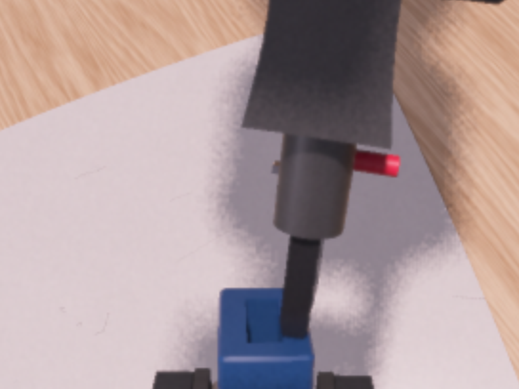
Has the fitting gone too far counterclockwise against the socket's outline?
No
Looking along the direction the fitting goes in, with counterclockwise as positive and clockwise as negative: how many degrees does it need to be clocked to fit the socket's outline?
12°
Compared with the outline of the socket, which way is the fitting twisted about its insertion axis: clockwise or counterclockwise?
It's twisted clockwise.
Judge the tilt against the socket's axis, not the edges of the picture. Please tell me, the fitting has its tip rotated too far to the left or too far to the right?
Too far to the left.
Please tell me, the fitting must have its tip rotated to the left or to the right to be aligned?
To the right.
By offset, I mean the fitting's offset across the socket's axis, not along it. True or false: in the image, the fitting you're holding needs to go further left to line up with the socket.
True
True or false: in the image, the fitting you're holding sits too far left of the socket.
False
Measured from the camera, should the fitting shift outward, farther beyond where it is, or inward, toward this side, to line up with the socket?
Outward
